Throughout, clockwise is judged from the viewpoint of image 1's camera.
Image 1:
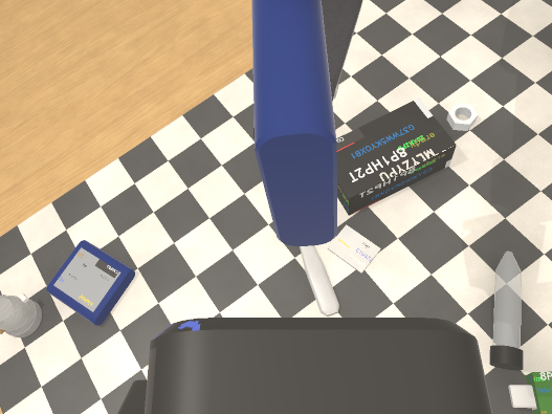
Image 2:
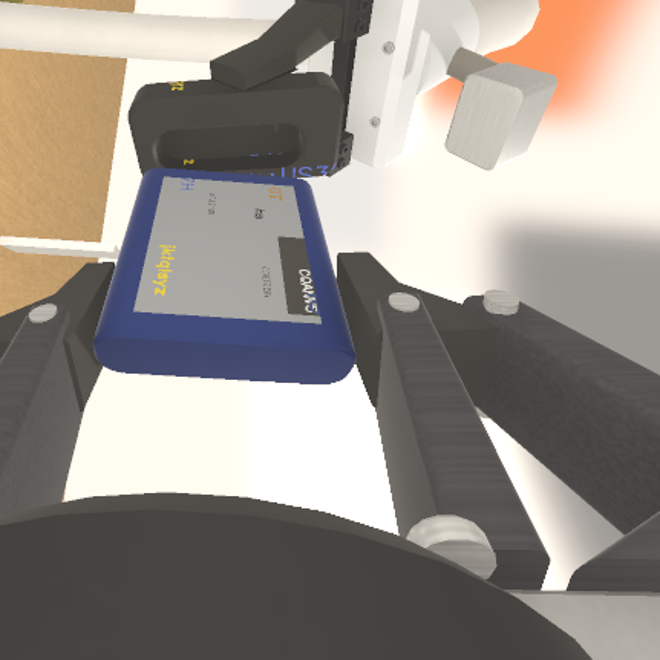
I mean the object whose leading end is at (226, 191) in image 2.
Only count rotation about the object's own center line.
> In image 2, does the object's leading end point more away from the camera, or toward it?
away
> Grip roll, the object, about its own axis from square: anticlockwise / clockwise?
anticlockwise
